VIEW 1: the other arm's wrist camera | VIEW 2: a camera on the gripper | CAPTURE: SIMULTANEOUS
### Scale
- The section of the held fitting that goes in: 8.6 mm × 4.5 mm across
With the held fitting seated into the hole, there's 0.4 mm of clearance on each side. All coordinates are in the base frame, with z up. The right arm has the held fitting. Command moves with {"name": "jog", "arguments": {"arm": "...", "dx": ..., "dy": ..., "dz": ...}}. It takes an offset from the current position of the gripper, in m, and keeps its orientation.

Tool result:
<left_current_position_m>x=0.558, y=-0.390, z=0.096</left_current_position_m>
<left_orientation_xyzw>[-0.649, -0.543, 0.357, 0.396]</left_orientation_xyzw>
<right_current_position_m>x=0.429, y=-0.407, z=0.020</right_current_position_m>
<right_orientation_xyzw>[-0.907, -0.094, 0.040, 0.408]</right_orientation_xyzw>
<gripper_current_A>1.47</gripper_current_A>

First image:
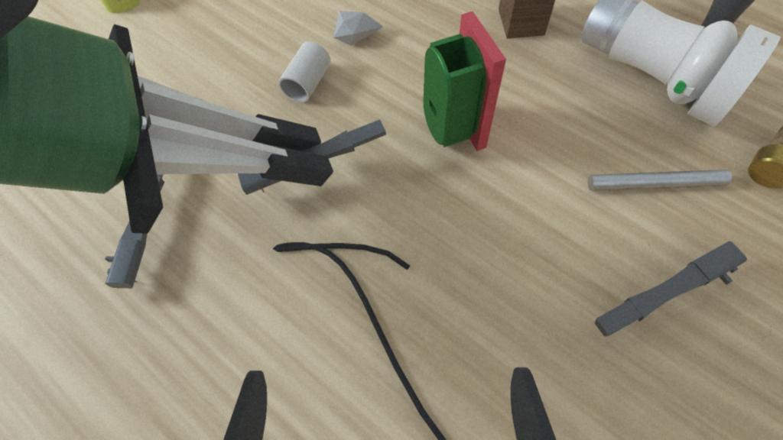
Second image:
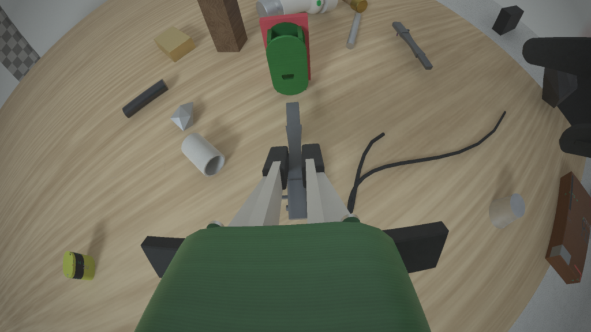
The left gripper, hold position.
{"name": "jog", "arguments": {"arm": "left", "dx": 0.000, "dy": 0.000, "dz": 0.000}}
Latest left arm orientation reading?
[-0.649, -0.543, 0.357, 0.396]
